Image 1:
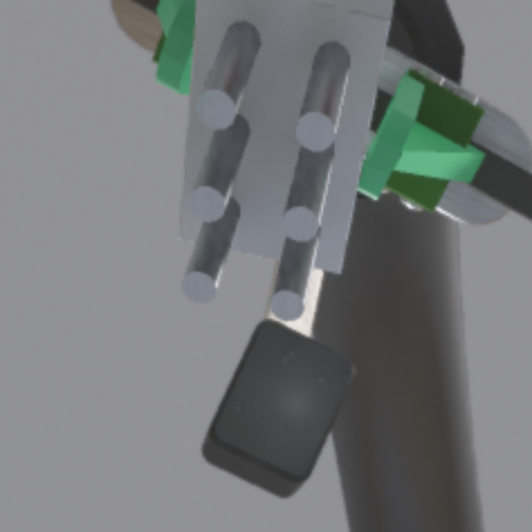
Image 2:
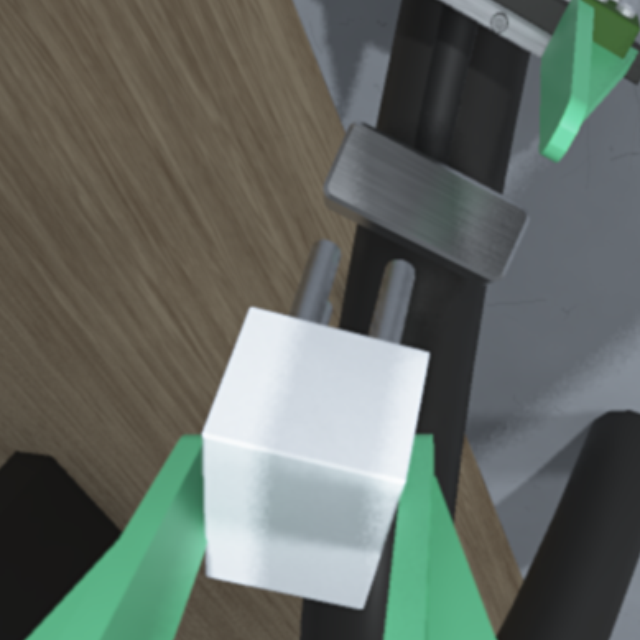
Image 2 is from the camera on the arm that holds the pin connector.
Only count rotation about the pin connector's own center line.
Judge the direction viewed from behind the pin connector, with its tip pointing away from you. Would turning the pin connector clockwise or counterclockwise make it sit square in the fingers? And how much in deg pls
14° counterclockwise
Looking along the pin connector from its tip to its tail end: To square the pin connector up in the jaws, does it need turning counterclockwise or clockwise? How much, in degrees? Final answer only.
14° clockwise
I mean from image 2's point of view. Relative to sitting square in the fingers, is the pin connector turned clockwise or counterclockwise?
clockwise
